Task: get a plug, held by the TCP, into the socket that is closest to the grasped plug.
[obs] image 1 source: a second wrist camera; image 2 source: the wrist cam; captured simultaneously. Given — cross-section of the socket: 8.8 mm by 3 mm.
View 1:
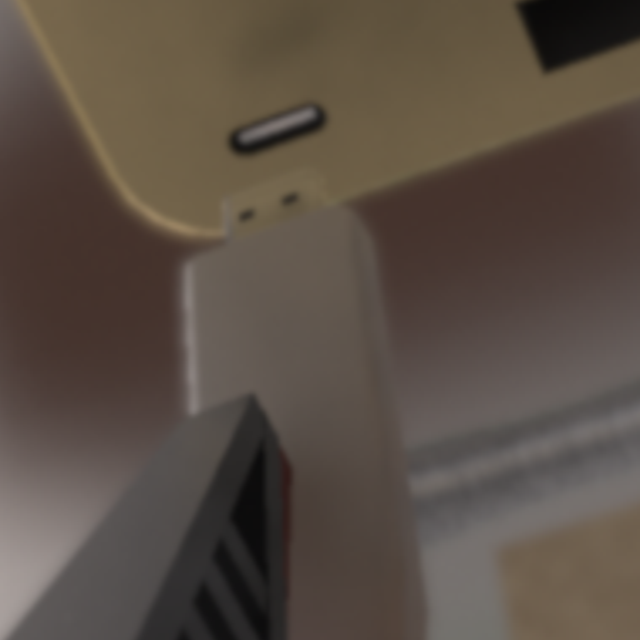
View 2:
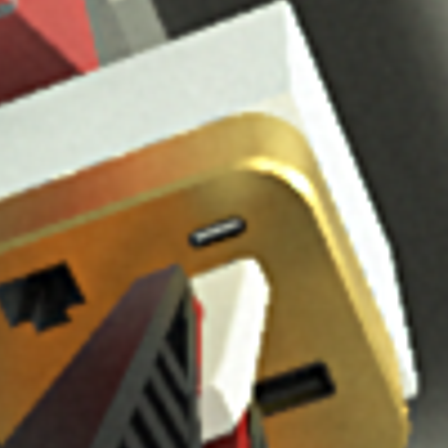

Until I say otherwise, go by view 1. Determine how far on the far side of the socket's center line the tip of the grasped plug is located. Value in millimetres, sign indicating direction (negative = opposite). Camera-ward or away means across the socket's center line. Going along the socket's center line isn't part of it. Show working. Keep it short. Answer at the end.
View 1: tip at (272, 188), socket at (277, 130)
View 2: tip at (217, 276), socket at (217, 232)
Let g be the gap along the axis, d the offset away from view 1's camera, and s the offset to the right in view 1
s ≈ -0.5 mm
In view 1 it looks 4.5 mm out along the axis: 0.51 g + 0.86 d = 4.5
In view 2 it looks 5.8 mm out along the axis: 0.46 g - 0.89 d + 0.06 s = 5.8
Solving: g = 10.6 mm, d = -1.1 mm
Final answer: -1.1
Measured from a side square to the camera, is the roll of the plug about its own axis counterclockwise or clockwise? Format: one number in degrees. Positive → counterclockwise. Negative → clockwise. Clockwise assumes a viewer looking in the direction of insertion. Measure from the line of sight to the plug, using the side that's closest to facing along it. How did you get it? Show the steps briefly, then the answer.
Across its tip, its midline runs from (224, 205) to (319, 170)
Square to the camera, that would run from (220, 193) to (324, 183)
So it's rolled about 20° counterclockwise
Final answer: 20
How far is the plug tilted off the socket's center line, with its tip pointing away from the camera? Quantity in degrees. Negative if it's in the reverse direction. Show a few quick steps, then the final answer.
Tip at (272, 188)
30 mm back along its center line: (302, 498)
If it were straight, that would be at (273, 437)
The difference has a component of 66.9 px away from the camera
At about 11.99 px/mm, that's 66.9 / 11.99 = 5.6 mm
Its rear end leans asin(5.6 / 30) = 11° that way, so its tip points towards the camera
Final answer: -11
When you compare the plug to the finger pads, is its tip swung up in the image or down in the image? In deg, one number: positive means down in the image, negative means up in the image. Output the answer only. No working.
-16
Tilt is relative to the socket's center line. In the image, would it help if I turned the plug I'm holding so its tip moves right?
Yes
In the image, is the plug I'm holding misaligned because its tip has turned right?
No
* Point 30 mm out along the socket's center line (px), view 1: (279, 351)
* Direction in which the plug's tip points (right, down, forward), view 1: [-0.06, -0.60, 0.80]
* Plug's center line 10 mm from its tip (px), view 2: (210, 301)
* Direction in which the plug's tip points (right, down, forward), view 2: [0.13, -0.10, 0.99]
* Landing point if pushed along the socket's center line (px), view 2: (220, 239)
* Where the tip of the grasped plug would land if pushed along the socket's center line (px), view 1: (271, 119)
